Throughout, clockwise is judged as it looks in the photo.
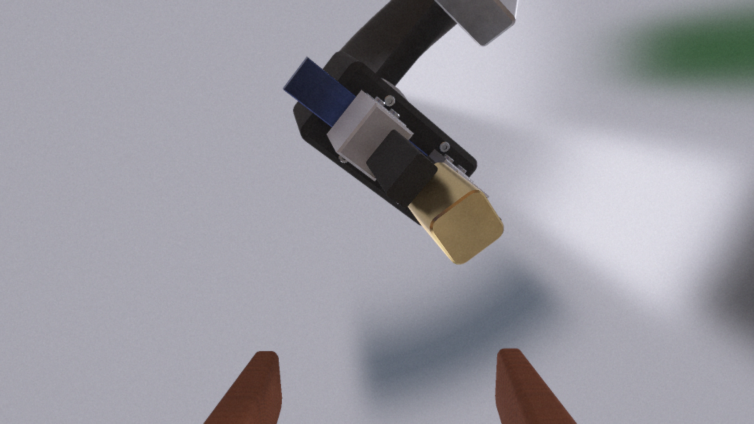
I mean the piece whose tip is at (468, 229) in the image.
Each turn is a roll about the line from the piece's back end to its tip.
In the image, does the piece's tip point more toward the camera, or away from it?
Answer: Toward
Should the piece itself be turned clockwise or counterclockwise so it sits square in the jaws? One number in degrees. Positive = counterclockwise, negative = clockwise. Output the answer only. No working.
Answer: 15
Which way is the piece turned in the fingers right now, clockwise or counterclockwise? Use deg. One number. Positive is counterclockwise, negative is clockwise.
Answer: -15
